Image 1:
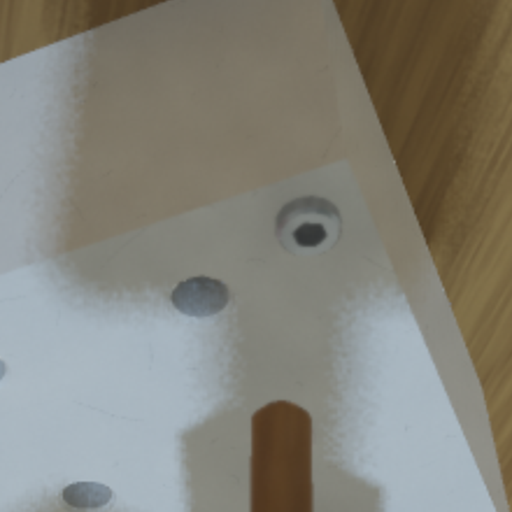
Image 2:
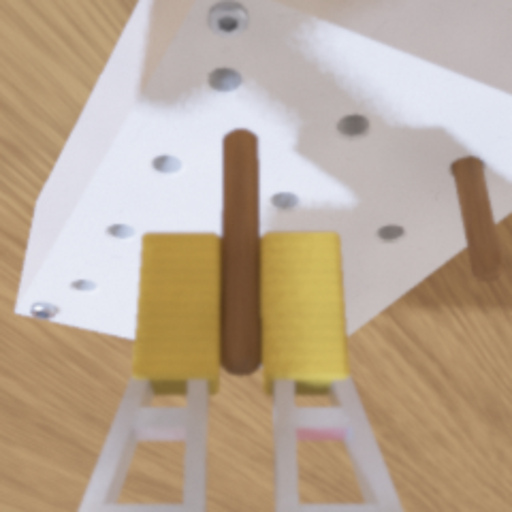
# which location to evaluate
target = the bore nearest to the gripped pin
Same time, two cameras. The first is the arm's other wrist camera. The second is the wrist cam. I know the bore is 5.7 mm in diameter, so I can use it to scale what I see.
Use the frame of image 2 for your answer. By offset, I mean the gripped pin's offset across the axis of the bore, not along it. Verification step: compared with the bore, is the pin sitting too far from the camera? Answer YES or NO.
NO
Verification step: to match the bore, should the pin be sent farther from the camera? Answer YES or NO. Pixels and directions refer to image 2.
YES
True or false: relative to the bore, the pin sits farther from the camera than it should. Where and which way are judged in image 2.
False
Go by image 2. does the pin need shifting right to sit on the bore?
no
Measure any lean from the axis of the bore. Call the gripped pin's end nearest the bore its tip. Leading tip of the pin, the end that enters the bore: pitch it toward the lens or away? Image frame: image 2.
Away
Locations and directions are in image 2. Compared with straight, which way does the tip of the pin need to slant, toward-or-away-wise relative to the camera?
Away from the camera
